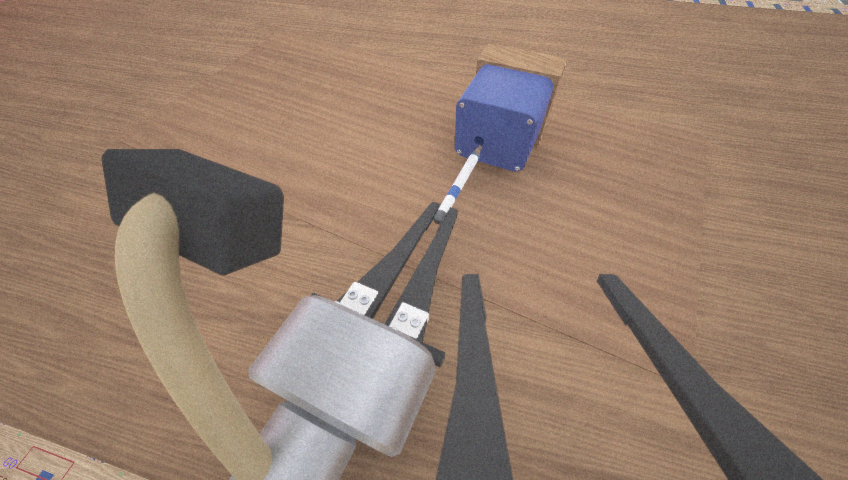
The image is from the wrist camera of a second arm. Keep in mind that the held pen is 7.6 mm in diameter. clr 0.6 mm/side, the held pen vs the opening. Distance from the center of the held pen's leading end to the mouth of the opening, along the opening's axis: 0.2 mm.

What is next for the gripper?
Tilt the held pen's rear end 3.4 deg toward the viewer, pivoting on its leading end. Move the held pen 3.4 mm to the left and 0.8 mm toward the viewer. Then guide it straight in.
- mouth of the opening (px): (479, 140)
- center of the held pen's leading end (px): (482, 143)
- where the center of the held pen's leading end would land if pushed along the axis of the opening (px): (482, 143)
